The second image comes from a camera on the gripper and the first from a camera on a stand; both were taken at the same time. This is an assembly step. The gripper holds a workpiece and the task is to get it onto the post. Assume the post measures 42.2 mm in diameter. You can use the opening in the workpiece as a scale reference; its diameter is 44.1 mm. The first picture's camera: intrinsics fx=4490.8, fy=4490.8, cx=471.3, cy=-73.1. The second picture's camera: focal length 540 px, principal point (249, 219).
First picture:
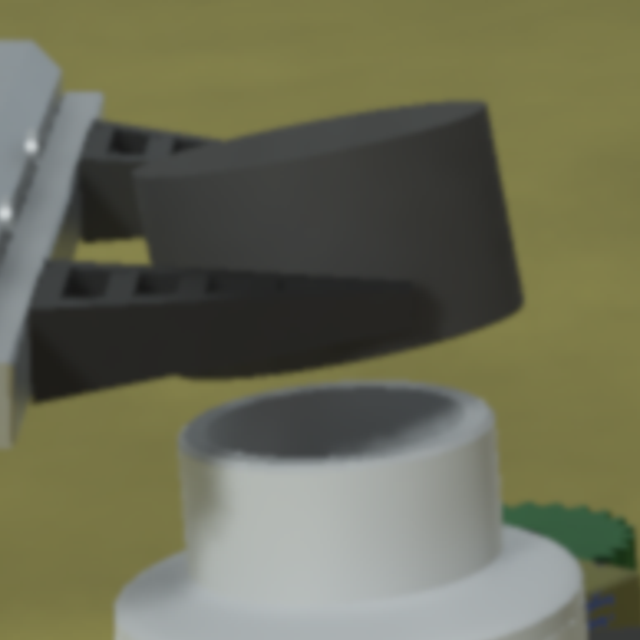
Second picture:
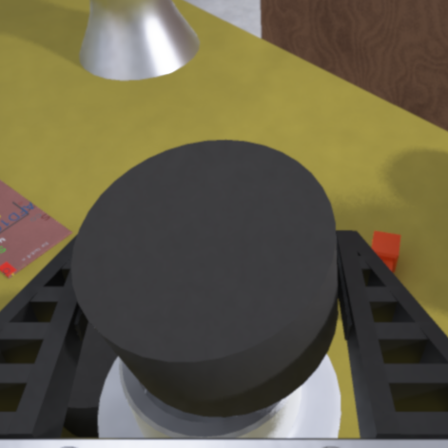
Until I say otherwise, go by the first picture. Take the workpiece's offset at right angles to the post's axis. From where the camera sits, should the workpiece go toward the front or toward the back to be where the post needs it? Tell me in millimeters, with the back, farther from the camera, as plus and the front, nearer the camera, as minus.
+4.9 mm
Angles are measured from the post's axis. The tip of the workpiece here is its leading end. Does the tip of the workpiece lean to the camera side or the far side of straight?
It leans to the camera side, by 6°.
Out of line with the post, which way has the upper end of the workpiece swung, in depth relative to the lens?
Away from the lens
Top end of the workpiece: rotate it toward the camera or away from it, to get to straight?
Toward
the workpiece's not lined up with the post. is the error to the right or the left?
to the right
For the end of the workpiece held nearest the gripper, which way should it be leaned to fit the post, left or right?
right
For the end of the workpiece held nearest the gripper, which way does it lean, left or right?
left
